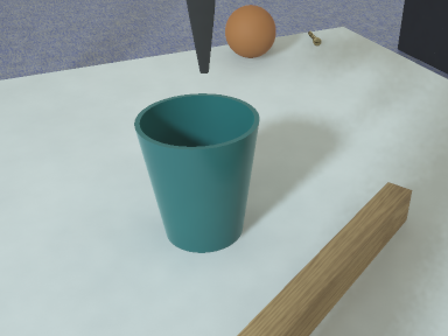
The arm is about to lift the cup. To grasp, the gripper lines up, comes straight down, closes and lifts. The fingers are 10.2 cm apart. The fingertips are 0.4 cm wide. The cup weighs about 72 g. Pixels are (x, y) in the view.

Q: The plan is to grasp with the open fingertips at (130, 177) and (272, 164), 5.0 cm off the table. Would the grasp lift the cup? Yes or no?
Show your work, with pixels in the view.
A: Way in: clear.
The fingers overlap it by 4.3 cm from their tips.
Width at the pads: 8.2 cm
Once gripped, the pads press on it about 5° from head-on.
Weight: about 72 g
Center of mass: (201, 180), 0.4 cm horizontally from the middle of where it's gripped
The pads can hold that.
Answer: Yes
